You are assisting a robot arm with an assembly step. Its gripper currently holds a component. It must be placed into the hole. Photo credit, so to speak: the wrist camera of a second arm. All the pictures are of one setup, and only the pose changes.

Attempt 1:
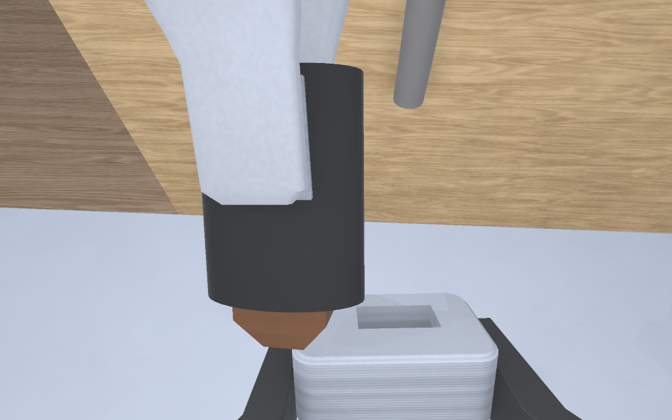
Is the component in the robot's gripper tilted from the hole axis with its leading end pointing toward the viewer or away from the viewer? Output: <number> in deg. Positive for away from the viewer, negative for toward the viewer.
-9
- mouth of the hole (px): [396, 316]
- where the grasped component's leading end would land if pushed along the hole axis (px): [288, 371]

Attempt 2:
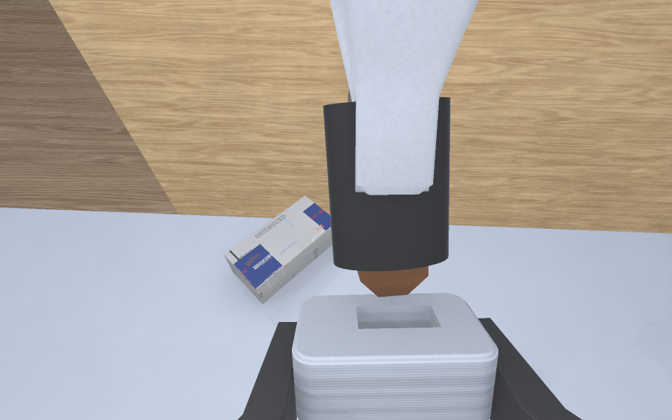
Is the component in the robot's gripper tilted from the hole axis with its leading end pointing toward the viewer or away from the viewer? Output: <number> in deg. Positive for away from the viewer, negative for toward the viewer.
-3
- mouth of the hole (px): [396, 316]
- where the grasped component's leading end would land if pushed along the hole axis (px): [391, 299]

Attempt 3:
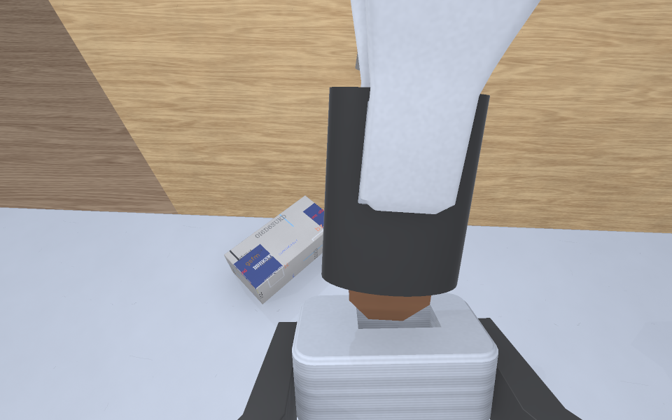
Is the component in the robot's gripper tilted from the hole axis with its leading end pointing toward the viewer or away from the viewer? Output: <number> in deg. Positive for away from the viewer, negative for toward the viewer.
0
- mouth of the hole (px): [396, 316]
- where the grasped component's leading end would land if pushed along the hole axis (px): [384, 328]
